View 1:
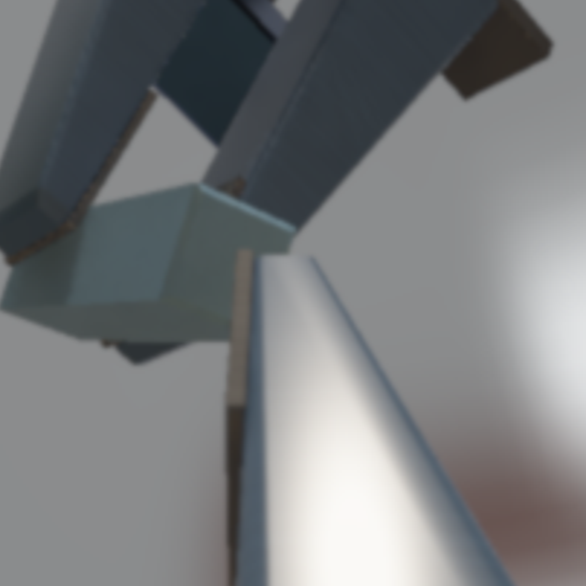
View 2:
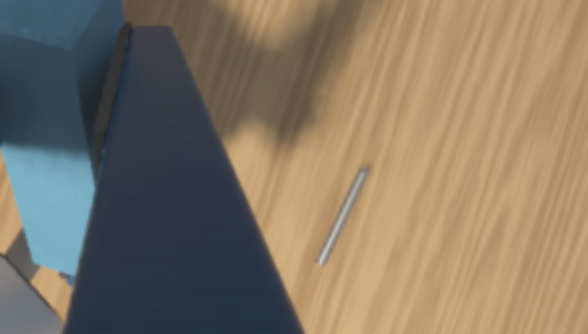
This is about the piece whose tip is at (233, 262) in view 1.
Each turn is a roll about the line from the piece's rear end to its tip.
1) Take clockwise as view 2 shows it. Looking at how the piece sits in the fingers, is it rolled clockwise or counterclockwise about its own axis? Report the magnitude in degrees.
19.0 degrees clockwise
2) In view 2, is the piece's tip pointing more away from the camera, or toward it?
Away
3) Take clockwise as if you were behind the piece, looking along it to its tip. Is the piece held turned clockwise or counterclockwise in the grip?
Clockwise
